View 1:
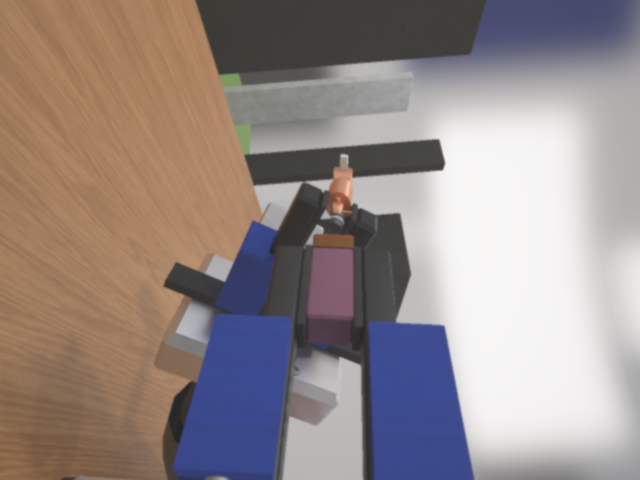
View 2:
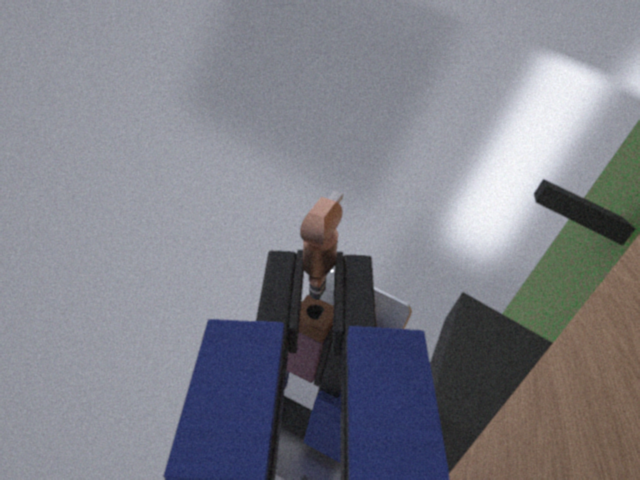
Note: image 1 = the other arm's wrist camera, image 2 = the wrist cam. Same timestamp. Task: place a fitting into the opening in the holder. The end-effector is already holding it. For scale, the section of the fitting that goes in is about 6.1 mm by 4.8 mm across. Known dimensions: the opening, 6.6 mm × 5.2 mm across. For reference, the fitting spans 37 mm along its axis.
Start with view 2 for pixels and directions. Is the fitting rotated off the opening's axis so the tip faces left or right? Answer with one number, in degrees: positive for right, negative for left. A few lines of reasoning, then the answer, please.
Tip at (317, 293)
30 mm back along its center line: (321, 225)
If it were straight, that would be at (332, 225)
The difference has a component of 10.3 px left
At about 3.41 px/mm, that's 10.3 / 3.41 = 3.0 mm
Its back end leans asin(3.0 / 30) = 6° that way, so its tip points right
Answer: 6

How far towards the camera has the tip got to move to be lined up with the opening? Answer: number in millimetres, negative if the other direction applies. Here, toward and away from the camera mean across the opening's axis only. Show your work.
Tip at (317, 293), opening at (315, 312)
Gap along the axis ≈ 12.0 mm
Pushed straight in, it lands at (313, 316)
Its miss has a component of 4.6 px towards the camera
Scale that way ≈ 2.17 px/mm
Offset = 4.6 / 2.17 = 2.1 mm
Answer: -2.1
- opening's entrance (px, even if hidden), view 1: (333, 248)
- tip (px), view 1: (333, 229)
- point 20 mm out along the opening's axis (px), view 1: (334, 210)
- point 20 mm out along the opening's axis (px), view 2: (324, 273)
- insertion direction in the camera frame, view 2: [-0.15, 0.75, 0.64]
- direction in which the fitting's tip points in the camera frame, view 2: [-0.05, 0.75, 0.67]
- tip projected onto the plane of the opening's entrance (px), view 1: (332, 252)
